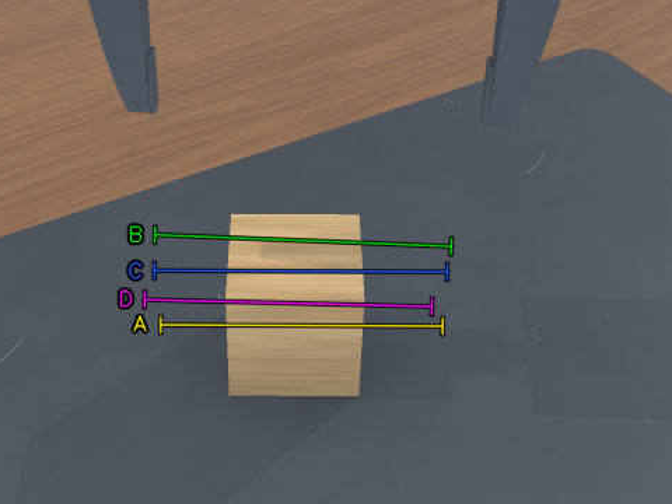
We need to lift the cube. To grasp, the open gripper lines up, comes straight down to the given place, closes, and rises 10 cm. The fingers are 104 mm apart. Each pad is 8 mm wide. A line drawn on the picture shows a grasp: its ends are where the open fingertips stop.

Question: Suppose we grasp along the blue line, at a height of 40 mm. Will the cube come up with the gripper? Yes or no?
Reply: Yes
